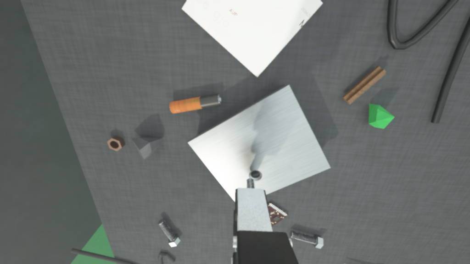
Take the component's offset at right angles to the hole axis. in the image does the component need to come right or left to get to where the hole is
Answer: right
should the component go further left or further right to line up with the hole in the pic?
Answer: further right
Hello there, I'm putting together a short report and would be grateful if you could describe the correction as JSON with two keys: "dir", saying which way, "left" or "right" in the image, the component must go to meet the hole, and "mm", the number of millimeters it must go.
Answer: {"dir": "right", "mm": 4.7}
